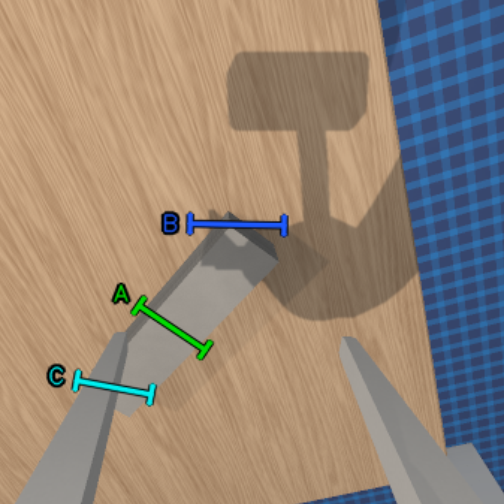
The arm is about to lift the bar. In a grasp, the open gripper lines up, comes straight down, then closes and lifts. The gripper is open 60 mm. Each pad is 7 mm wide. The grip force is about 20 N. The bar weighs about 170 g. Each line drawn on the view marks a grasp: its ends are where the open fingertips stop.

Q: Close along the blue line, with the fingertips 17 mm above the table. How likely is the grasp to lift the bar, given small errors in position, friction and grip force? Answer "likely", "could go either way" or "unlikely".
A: unlikely
